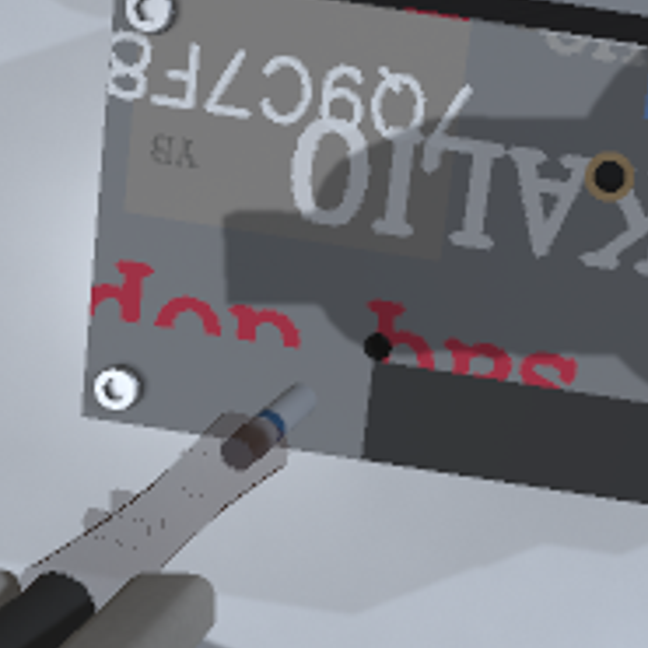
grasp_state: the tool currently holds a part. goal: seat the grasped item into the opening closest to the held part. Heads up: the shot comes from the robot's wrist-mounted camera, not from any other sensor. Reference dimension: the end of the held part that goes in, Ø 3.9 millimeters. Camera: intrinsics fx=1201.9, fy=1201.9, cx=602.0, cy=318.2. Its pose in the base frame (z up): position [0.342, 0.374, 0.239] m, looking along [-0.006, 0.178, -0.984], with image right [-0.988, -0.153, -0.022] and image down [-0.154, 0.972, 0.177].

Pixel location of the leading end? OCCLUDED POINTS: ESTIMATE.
[302, 397]
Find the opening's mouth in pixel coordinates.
[377, 347]
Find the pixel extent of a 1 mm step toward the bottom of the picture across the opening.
6.9
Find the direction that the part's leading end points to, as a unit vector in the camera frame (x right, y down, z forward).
[0.25, -0.35, 0.90]
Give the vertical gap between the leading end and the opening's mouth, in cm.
3.02 cm
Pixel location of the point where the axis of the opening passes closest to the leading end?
[324, 398]
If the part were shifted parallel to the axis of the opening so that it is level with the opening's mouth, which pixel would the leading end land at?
[359, 346]
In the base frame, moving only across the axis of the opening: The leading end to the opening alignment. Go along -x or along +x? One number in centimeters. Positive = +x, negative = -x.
-0.25
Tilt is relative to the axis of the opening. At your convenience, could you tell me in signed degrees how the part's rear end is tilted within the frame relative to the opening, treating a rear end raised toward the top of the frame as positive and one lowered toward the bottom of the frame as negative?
-11°
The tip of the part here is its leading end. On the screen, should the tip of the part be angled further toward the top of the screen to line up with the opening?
No
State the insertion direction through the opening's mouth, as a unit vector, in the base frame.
[0.00, 0.00, -1.00]
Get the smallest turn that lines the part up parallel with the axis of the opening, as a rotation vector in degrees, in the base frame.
[13, -12, 0]
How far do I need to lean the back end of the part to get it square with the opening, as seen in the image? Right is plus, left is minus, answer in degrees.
13°
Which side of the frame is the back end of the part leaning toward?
Left
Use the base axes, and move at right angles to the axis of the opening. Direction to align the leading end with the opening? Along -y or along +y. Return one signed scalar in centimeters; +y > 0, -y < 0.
-0.03
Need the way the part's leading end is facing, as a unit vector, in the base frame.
[-0.20, -0.22, -0.96]
